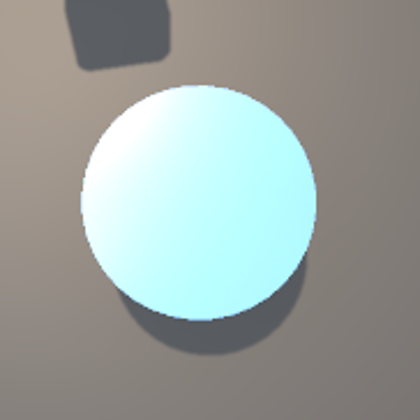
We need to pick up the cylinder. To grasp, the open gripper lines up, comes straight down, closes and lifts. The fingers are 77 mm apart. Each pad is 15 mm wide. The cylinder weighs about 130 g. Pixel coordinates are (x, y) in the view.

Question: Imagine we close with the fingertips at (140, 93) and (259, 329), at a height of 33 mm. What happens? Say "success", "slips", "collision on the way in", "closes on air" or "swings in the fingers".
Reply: success
